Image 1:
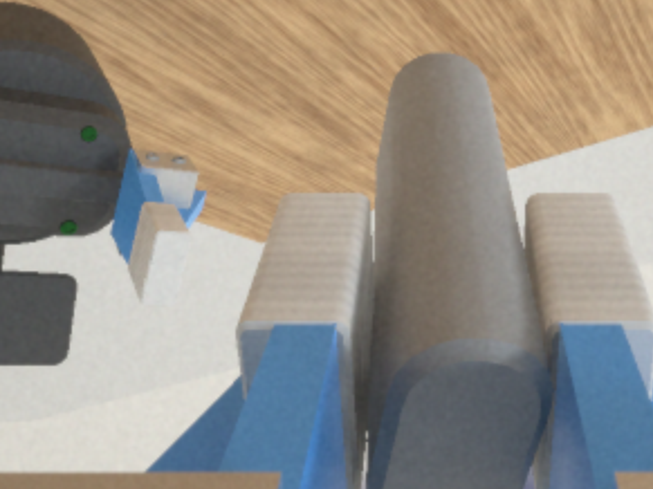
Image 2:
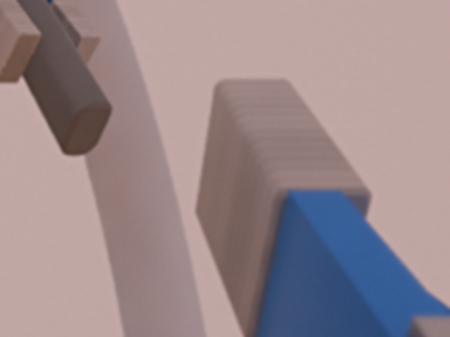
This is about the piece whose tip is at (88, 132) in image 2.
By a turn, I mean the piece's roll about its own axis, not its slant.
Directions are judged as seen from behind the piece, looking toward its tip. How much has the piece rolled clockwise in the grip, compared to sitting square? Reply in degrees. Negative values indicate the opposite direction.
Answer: 11
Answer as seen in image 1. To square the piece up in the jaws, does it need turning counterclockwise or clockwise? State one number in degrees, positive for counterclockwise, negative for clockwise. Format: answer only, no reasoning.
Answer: 11
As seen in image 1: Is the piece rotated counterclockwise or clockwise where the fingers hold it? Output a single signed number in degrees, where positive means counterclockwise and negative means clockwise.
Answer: -11
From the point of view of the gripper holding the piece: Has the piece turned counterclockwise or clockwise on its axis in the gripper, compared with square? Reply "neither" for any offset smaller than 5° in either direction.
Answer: Clockwise
